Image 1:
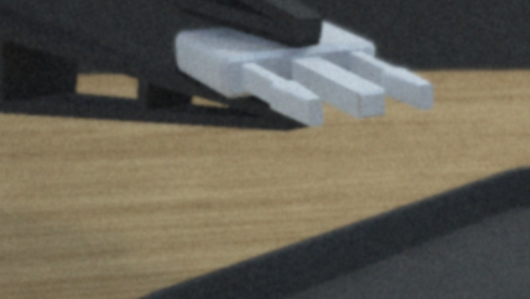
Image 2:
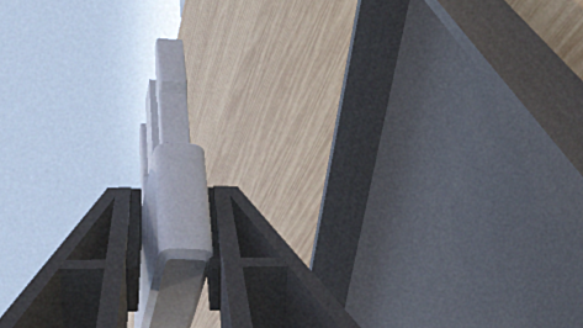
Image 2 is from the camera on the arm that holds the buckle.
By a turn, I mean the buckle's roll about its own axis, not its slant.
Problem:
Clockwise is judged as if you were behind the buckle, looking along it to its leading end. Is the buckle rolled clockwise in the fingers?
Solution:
yes
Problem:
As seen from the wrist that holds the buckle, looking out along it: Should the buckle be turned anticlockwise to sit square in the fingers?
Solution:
yes
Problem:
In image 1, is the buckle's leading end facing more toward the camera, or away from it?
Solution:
toward
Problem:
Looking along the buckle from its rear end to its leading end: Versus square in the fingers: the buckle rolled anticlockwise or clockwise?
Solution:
clockwise
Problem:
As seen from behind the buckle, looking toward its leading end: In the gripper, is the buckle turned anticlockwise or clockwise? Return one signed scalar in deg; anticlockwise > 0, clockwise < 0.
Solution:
-9
